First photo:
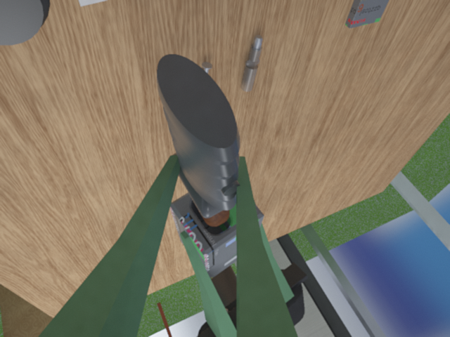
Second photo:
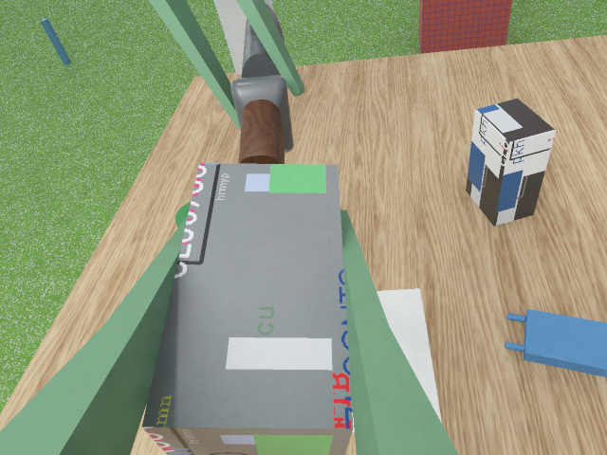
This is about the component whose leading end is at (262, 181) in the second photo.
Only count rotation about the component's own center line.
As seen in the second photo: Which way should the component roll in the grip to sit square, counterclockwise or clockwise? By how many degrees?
Counterclockwise, 32°
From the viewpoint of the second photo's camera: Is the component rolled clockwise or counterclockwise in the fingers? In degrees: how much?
Clockwise, 32°
